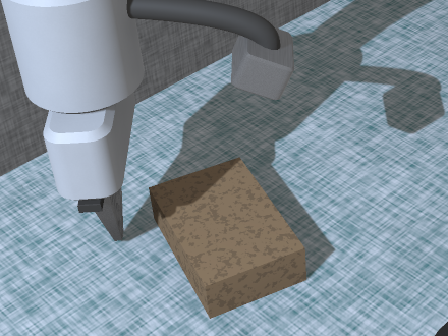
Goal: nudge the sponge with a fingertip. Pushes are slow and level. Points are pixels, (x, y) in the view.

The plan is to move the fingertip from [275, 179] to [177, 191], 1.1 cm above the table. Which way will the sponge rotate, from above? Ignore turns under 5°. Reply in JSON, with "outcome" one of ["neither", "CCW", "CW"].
{"outcome": "CCW"}

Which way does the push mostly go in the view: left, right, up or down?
left
